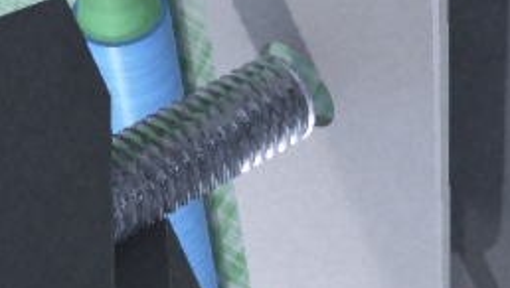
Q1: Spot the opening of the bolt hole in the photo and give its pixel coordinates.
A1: [296, 85]
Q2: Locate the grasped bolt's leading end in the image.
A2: [285, 95]
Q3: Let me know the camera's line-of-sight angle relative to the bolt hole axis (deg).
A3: 63
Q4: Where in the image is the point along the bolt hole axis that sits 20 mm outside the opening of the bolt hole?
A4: [156, 198]
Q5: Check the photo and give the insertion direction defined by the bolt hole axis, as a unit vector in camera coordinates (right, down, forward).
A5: [0.74, -0.57, 0.36]
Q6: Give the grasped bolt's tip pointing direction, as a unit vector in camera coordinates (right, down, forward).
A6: [0.80, -0.41, 0.45]
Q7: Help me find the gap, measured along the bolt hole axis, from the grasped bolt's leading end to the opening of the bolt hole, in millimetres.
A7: 1.9
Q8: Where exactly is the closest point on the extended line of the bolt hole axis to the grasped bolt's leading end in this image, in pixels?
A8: [283, 95]
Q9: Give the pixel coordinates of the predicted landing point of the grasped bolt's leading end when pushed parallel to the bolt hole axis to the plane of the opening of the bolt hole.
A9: [298, 85]
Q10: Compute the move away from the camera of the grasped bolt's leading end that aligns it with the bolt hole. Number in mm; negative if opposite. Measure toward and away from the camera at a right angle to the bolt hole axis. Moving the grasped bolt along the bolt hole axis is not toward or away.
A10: 0.2
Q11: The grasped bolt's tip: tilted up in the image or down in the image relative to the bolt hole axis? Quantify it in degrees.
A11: 9° down
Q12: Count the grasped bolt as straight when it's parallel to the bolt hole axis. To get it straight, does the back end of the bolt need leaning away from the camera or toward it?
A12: Away from the camera
